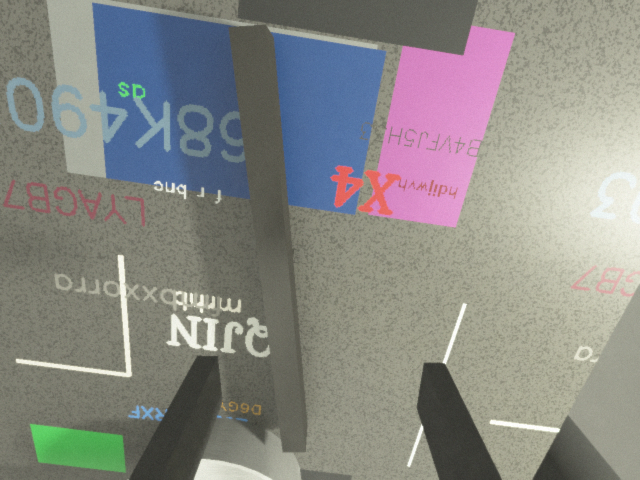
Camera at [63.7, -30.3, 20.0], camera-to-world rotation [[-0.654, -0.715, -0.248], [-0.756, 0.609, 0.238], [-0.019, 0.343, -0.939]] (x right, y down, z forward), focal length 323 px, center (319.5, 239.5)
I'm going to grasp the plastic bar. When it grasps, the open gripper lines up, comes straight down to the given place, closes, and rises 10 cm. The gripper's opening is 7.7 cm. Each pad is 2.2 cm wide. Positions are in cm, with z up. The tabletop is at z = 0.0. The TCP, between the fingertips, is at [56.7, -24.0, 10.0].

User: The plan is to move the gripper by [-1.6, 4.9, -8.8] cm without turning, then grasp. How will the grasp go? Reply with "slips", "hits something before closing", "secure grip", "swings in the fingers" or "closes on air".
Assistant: secure grip

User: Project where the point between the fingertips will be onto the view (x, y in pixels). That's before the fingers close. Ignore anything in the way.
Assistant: [284, 333]

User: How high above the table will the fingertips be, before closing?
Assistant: 1.2 cm
